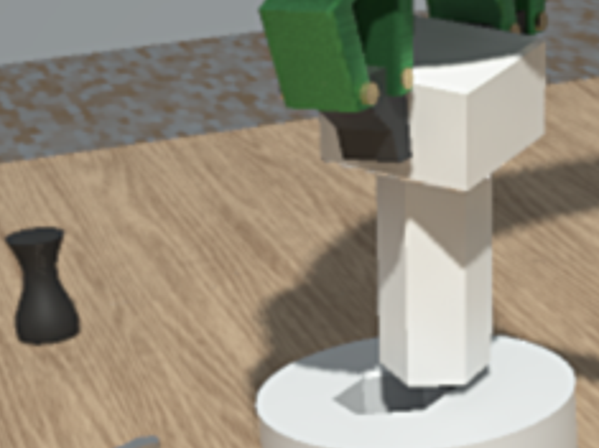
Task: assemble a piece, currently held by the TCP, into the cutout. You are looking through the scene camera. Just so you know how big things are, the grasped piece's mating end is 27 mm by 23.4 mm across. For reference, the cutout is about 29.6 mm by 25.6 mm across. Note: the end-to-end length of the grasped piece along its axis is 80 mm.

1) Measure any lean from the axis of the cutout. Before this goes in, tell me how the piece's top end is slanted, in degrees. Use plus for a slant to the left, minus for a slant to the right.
-3°
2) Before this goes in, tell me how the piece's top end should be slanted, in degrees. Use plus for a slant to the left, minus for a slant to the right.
+3°
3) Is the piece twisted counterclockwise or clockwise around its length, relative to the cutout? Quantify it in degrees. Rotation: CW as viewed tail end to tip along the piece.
0 degrees
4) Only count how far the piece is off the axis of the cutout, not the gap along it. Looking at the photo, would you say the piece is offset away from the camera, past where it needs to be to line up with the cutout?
Yes
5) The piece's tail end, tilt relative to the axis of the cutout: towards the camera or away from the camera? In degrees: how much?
towards, 8 degrees
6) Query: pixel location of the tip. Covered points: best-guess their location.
x=435, y=361
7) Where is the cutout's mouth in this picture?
x=391, y=391
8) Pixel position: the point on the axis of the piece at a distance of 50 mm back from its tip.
x=434, y=172
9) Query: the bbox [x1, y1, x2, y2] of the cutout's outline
[334, 370, 448, 413]
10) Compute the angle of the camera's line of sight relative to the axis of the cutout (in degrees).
68 degrees
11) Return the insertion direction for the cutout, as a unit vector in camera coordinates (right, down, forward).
[0.06, 0.94, 0.34]
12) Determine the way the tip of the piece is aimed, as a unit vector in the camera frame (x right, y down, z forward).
[-0.01, 0.89, 0.46]
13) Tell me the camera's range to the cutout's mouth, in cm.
49.1 cm
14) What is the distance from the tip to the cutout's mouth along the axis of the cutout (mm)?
6 mm
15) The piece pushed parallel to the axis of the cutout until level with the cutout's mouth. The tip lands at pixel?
x=437, y=382
